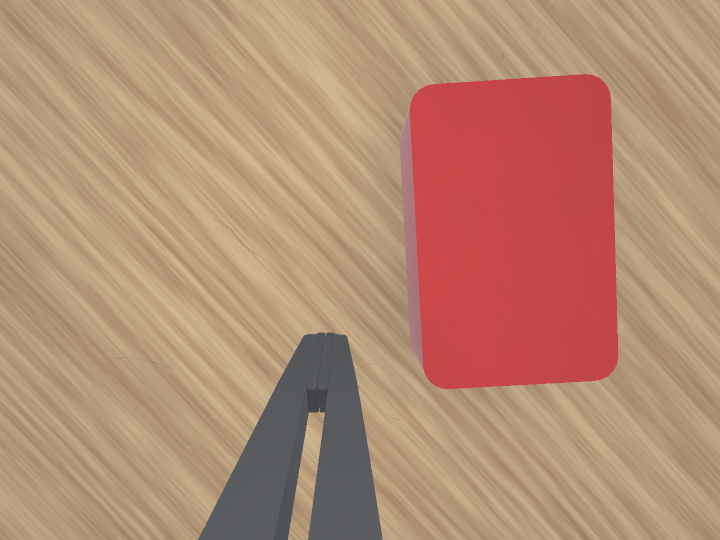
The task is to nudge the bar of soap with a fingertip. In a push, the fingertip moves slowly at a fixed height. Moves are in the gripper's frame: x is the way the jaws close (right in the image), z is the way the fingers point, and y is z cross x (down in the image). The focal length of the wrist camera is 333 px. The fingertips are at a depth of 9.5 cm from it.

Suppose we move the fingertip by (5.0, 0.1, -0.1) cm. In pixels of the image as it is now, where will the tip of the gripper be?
(502, 351)

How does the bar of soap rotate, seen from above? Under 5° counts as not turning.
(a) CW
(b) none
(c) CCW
c
